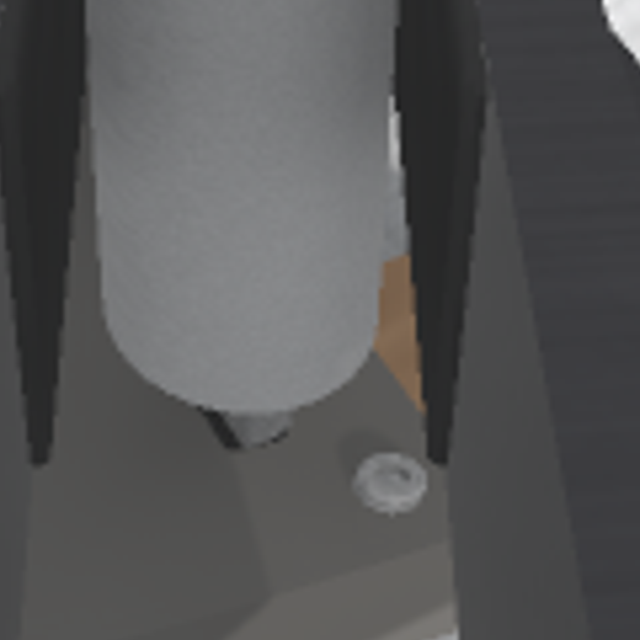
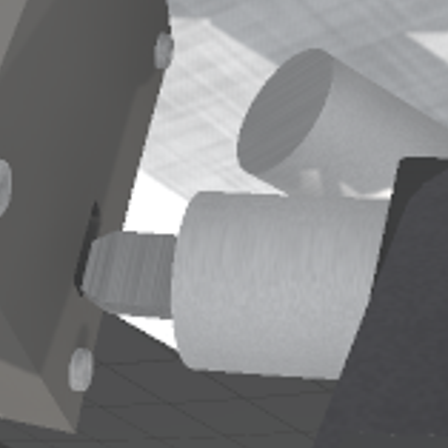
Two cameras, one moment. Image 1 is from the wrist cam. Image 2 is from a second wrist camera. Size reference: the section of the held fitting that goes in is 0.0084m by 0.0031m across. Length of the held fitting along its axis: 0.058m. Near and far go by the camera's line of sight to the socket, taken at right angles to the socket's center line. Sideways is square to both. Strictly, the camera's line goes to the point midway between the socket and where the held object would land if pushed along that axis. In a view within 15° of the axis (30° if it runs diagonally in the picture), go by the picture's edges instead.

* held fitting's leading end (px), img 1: (239, 414)
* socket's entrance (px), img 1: (227, 394)
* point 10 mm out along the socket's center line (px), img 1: (249, 297)
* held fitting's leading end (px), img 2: (90, 269)
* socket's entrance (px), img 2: (88, 248)
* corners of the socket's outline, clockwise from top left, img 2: (95, 200), (101, 220), (81, 297), (74, 279)
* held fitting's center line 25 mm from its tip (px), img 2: (326, 287)
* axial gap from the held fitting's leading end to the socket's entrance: 0.9 mm
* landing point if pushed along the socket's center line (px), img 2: (81, 268)
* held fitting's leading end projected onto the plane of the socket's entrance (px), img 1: (237, 422)
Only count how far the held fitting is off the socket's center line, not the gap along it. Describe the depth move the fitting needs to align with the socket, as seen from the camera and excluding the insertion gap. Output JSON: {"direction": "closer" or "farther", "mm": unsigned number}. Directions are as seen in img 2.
{"direction": "farther", "mm": 1.5}
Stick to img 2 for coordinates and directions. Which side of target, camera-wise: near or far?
Near.
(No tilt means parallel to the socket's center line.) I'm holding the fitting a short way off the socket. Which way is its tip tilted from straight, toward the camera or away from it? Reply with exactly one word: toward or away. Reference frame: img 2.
away
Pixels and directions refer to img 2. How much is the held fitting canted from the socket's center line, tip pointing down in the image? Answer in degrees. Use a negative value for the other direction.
+4.3
